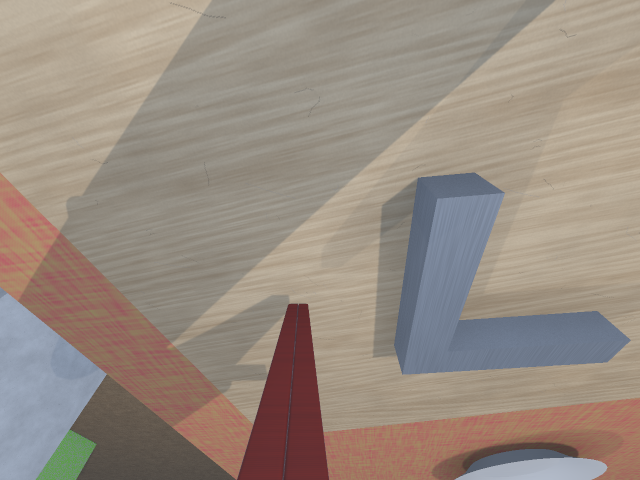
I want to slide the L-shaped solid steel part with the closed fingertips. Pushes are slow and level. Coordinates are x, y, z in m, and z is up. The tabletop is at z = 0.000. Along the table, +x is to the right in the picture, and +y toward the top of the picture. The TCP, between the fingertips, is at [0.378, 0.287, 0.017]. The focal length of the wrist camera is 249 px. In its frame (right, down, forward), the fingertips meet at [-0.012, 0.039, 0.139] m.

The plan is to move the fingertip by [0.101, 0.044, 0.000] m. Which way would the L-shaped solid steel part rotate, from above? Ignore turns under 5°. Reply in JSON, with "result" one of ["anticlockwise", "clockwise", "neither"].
{"result": "clockwise"}

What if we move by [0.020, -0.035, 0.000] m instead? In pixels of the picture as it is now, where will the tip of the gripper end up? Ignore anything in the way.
[332, 345]

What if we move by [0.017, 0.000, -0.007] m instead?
[328, 299]

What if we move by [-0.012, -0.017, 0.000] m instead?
[280, 329]

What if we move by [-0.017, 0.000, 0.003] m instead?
[267, 315]

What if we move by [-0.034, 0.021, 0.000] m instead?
[229, 284]

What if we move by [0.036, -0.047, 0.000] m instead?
[355, 356]
